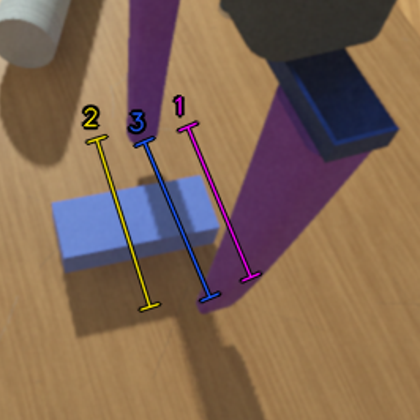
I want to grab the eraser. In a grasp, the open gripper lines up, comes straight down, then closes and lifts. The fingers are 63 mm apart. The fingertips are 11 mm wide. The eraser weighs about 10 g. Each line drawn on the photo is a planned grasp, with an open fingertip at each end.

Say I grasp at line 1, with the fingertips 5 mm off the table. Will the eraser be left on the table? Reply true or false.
true
